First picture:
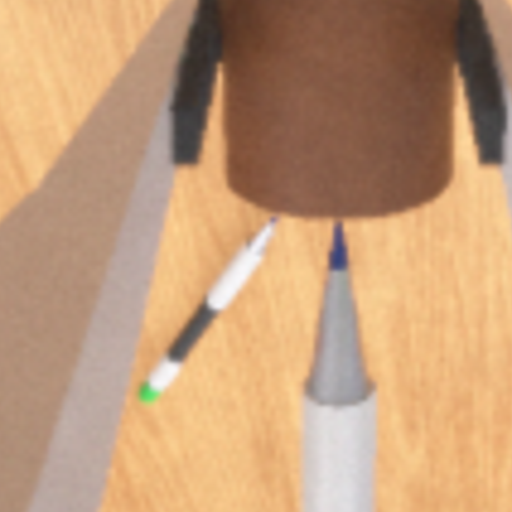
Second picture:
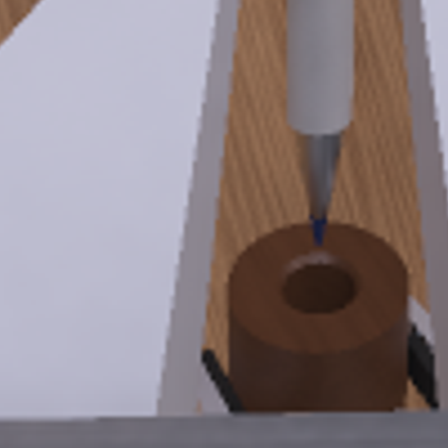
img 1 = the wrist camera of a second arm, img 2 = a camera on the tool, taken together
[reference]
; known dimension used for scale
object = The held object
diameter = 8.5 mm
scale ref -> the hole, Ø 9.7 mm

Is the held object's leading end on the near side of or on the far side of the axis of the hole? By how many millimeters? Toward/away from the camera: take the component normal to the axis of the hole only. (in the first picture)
Far side, 0.2 mm
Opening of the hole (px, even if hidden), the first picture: (339, 170)
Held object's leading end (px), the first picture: (338, 223)
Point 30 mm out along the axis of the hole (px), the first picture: (338, 413)
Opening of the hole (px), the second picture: (318, 283)
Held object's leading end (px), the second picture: (318, 243)
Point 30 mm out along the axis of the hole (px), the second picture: (320, 93)
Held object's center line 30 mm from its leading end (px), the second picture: (319, 50)
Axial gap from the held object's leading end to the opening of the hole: 6.3 mm
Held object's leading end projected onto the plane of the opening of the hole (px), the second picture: (318, 281)
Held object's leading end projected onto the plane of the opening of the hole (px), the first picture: (338, 170)
